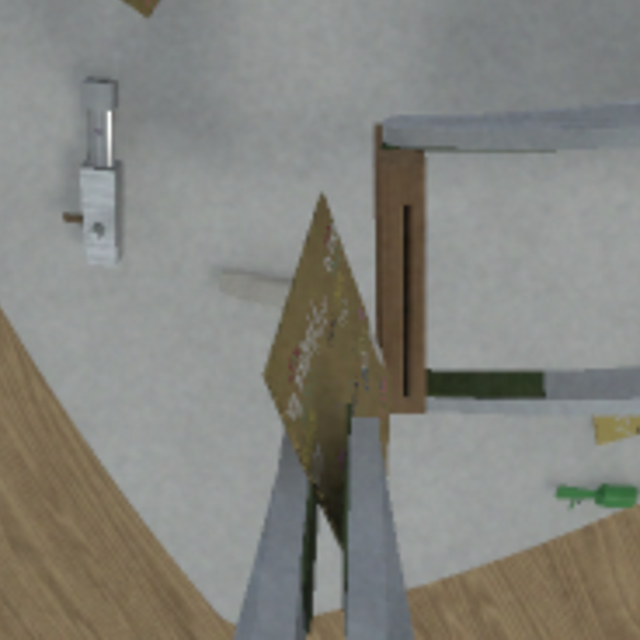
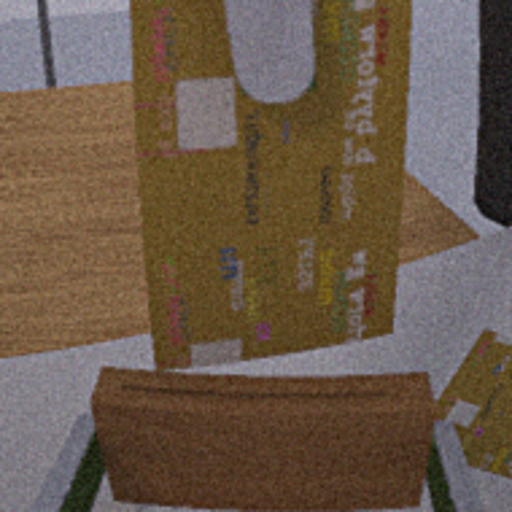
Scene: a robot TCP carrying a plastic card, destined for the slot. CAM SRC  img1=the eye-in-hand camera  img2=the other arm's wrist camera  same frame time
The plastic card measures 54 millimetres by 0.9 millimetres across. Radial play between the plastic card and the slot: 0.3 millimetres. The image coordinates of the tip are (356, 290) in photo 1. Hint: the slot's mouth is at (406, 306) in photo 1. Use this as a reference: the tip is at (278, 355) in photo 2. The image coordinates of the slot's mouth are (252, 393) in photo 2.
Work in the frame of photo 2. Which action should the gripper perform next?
Tilt the plastic card's tail end 3 deg nearer to the camera, pivoting on its tip. Twist it 17 deg clockwise, as seen from its tail end. Move the plastic card 6 mm to the left and 12 mm nearer to the camera. Then slide it straight in.
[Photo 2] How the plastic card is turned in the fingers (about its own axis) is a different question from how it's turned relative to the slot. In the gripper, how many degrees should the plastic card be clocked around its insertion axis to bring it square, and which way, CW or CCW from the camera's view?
17° CW
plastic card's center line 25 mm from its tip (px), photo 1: (349, 338)
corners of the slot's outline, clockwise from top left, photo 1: (403, 209), (409, 208), (409, 394), (403, 394)
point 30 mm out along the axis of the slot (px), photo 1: (412, 366)
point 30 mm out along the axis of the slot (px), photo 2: (248, 281)
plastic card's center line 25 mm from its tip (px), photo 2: (277, 262)
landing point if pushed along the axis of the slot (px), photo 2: (278, 357)
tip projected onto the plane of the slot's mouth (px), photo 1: (356, 289)
